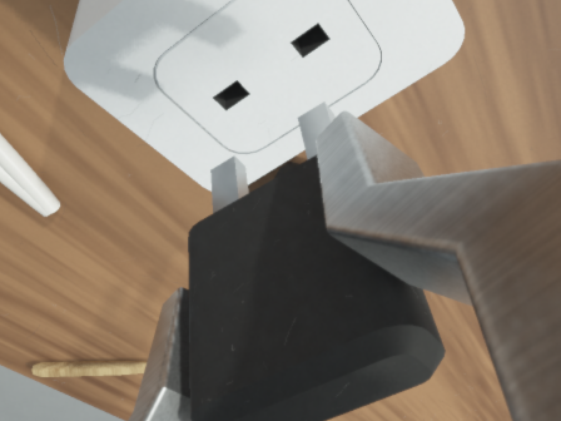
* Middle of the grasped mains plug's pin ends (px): (270, 141)
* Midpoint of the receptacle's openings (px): (269, 69)
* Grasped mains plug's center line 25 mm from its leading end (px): (286, 232)
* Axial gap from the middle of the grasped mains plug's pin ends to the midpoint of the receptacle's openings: 18.4 mm
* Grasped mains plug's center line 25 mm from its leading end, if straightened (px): (286, 232)
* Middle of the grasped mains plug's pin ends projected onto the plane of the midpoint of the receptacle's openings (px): (261, 89)
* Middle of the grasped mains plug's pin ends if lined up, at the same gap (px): (280, 119)
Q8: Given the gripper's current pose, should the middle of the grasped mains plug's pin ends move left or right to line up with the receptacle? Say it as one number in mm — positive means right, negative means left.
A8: 2.8
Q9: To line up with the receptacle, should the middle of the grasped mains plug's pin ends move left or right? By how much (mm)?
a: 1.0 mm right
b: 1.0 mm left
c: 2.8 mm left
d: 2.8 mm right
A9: d
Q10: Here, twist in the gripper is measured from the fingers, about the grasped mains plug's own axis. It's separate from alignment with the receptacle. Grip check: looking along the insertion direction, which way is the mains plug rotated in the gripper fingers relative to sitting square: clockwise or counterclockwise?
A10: Clockwise
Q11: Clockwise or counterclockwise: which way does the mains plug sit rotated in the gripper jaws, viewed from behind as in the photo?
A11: Clockwise
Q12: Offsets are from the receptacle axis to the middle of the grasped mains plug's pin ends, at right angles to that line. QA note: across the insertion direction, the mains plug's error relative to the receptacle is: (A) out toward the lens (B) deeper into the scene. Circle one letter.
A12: B
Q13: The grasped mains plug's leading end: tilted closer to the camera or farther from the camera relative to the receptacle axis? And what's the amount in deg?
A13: 0°
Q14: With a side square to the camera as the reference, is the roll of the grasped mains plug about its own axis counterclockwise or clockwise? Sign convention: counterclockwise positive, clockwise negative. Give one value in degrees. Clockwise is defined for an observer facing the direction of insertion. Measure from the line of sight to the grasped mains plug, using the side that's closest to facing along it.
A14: 26
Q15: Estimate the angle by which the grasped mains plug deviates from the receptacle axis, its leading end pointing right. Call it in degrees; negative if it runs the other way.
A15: 0
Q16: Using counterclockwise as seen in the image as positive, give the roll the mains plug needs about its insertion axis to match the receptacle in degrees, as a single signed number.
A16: 2
